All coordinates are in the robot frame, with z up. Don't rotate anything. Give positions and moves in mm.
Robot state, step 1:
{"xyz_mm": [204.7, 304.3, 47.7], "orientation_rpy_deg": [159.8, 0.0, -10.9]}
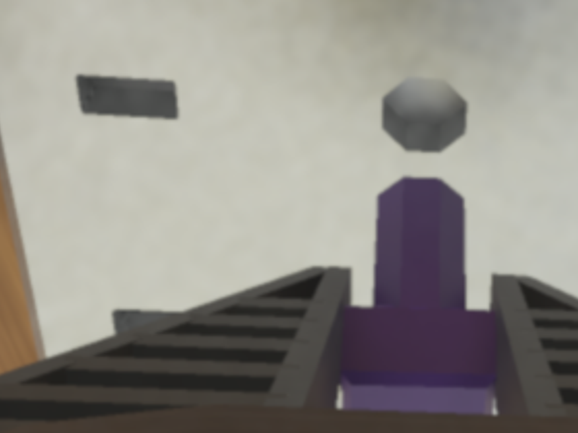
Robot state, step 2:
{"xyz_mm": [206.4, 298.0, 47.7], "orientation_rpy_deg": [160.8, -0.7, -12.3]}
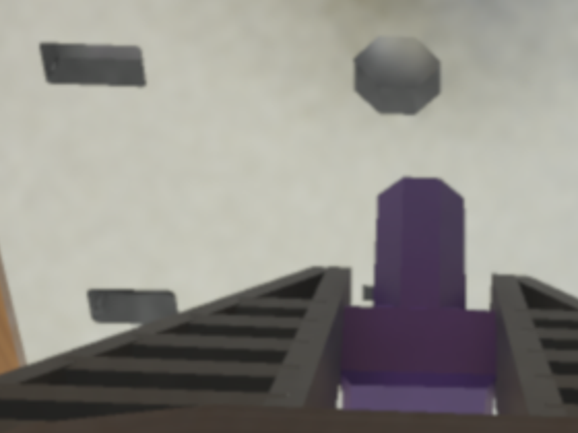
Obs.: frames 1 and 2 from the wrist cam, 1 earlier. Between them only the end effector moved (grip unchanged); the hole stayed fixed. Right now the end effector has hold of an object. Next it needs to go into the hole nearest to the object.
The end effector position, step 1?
[204.7, 304.3, 47.7]

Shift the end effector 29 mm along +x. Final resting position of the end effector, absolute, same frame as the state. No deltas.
[235.4, 298.0, 47.7]

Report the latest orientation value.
[160.8, -0.7, -12.3]
